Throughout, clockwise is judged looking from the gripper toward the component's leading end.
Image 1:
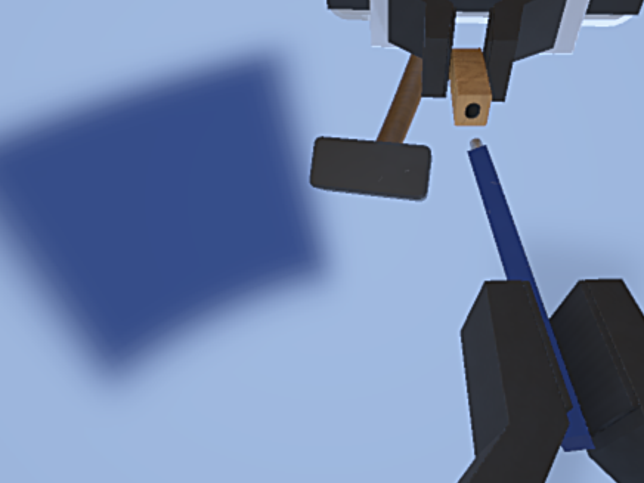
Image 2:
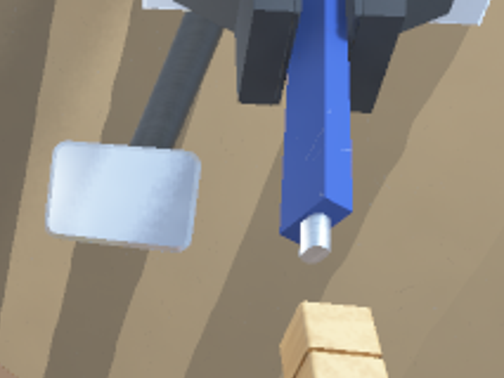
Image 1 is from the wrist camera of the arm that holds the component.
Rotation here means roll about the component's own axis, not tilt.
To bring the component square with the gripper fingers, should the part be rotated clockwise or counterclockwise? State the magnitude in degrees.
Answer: Clockwise, 28 degrees
